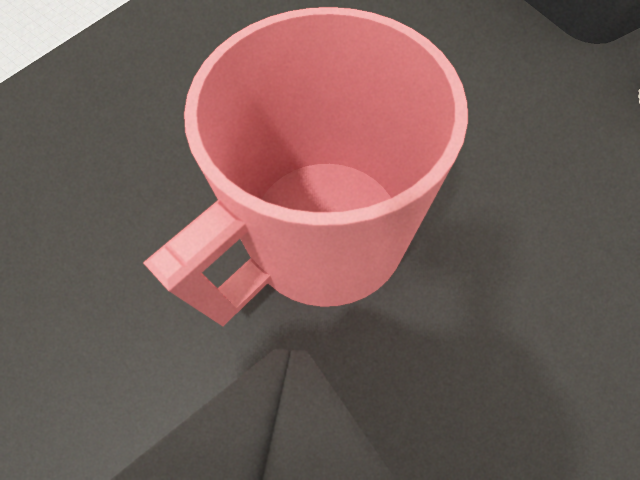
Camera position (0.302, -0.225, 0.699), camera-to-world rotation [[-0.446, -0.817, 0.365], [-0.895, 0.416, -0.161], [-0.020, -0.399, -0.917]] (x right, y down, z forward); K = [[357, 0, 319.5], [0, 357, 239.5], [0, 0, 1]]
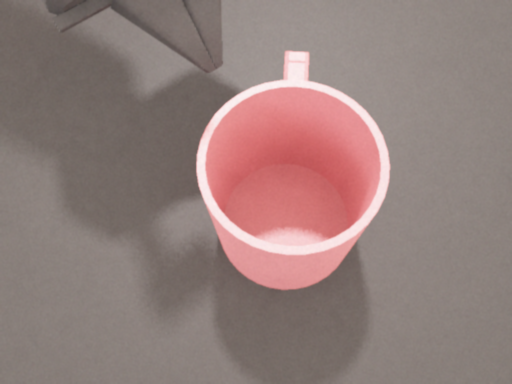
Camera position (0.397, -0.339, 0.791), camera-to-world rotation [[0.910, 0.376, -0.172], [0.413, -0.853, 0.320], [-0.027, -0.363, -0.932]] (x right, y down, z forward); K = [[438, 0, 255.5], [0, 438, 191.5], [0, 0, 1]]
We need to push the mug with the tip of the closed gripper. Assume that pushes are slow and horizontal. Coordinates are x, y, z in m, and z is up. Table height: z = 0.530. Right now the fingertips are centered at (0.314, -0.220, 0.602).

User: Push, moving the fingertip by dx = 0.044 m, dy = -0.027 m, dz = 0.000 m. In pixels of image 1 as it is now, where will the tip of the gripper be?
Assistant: (309, 186)

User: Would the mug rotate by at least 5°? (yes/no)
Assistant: no

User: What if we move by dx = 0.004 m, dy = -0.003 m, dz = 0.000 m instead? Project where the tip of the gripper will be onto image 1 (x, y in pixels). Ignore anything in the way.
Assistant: (295, 338)

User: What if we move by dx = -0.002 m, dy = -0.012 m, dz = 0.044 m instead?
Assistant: (341, 299)
